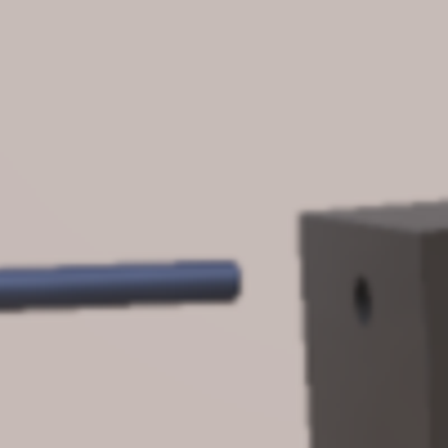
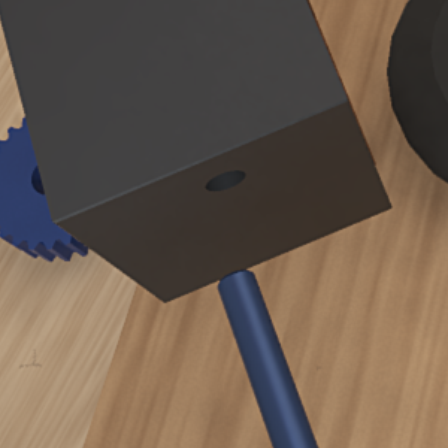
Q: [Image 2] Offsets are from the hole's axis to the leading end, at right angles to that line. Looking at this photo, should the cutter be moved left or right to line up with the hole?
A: It should be moved right.
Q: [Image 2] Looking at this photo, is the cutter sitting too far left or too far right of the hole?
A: It's sitting too far left.
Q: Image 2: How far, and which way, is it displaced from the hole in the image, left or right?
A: 3.6 mm left
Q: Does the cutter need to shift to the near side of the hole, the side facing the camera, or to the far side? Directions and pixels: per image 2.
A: far
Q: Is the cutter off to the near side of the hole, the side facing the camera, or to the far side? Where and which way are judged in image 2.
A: near
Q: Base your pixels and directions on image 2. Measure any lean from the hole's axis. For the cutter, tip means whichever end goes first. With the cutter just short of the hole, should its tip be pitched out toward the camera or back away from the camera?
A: Out toward the camera
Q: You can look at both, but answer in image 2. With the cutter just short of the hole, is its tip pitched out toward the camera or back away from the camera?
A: Back away from the camera
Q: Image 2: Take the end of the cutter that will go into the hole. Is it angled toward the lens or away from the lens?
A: Away from the lens
